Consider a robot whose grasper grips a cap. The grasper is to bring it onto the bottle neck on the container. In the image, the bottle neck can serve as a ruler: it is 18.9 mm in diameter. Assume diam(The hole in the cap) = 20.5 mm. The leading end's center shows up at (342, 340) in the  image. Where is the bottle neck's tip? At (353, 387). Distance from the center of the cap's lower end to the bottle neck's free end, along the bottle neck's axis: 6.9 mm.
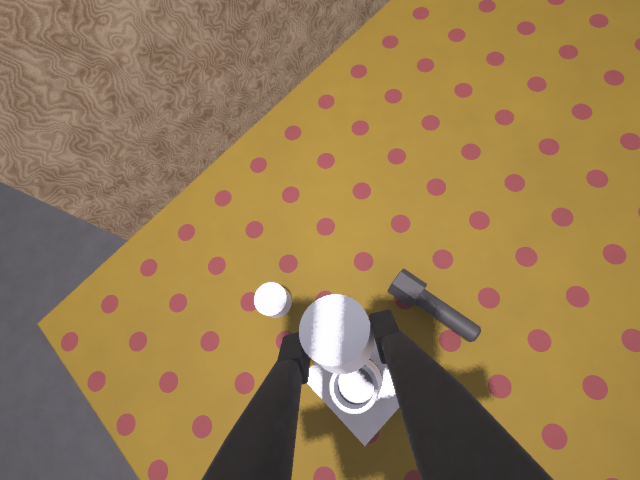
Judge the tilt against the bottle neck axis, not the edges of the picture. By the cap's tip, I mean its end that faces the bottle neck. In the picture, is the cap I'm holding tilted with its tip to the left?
No
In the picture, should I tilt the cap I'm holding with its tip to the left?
Yes
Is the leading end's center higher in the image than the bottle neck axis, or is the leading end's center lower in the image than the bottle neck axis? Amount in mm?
higher, 17.1 mm
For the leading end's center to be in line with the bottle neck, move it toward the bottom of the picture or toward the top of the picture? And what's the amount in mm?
down, 17.1 mm
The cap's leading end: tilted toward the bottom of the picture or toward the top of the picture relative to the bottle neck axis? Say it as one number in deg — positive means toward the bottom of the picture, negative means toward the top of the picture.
11
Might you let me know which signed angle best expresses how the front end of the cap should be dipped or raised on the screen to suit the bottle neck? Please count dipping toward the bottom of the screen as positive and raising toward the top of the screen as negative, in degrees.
-11°
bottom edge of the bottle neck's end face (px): (354, 414)
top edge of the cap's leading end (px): (342, 309)
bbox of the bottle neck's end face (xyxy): [329, 361, 378, 414]
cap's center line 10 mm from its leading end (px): (337, 334)
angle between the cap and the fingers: 41°
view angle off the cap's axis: 16°
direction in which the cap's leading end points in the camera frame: [0.20, 0.46, 0.87]
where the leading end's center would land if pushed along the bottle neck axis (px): (343, 341)
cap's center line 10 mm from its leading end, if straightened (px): (339, 339)
